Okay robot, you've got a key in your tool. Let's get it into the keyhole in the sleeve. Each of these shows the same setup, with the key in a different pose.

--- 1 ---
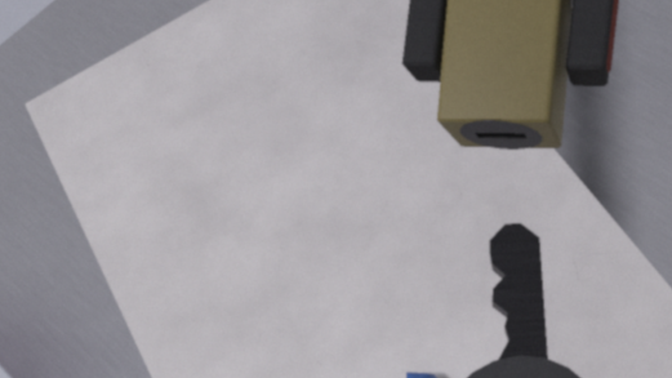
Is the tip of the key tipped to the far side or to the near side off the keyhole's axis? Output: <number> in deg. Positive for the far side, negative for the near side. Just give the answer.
+21
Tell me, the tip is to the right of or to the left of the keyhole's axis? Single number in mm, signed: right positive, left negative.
+3.6
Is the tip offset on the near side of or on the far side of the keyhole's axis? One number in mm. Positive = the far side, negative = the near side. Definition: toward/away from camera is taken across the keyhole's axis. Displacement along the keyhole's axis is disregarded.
-2.2
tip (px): (513, 227)

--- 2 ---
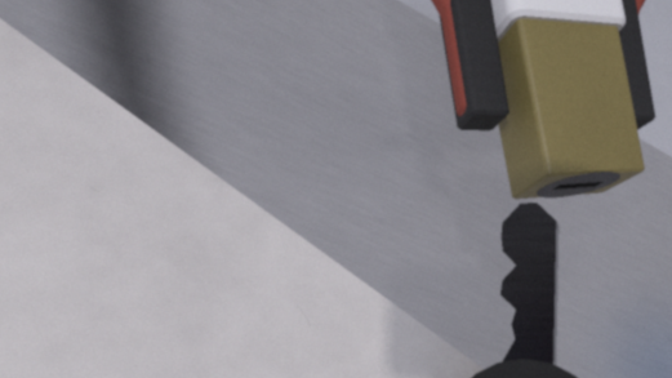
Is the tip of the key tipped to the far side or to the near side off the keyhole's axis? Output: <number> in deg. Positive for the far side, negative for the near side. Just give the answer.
+7
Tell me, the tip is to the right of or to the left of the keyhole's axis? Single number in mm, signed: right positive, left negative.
-8.4
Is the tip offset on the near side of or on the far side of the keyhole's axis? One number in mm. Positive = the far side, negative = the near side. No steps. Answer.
-10.9
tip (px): (530, 205)

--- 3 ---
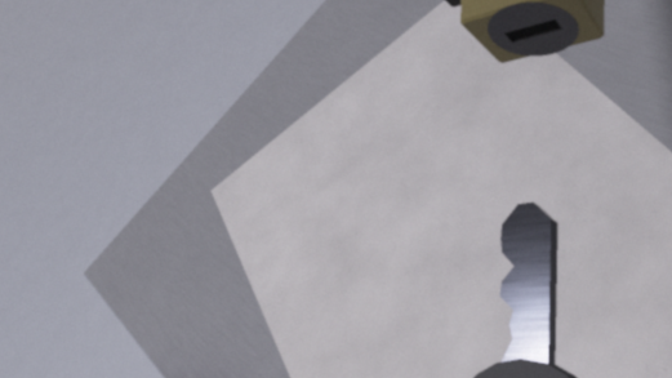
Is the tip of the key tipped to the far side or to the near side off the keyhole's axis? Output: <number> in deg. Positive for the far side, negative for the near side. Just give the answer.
0
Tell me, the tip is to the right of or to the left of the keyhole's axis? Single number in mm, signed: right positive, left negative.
+0.1
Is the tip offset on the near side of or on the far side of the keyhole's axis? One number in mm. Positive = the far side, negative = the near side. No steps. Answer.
+0.1
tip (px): (529, 205)

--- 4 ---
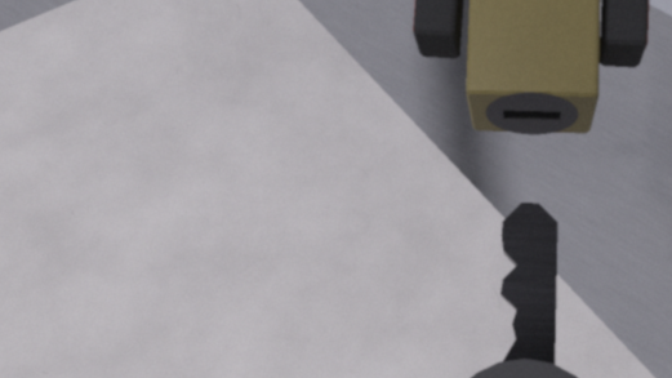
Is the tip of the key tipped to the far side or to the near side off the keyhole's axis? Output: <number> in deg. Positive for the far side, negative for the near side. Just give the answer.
0
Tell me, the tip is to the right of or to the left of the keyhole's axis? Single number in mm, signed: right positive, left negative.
0.0
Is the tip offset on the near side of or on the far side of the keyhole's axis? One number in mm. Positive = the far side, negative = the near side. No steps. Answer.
0.0
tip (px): (529, 205)

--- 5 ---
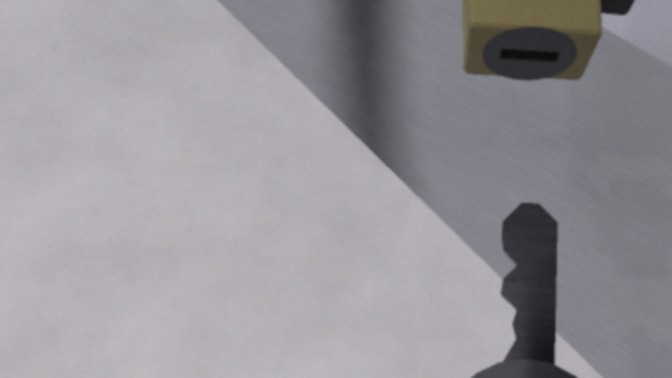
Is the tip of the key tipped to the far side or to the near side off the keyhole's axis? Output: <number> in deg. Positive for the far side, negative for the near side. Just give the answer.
-1
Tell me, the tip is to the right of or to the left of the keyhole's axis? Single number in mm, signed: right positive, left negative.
-0.7
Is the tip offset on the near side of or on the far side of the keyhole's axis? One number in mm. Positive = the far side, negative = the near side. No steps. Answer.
+3.5
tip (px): (529, 205)
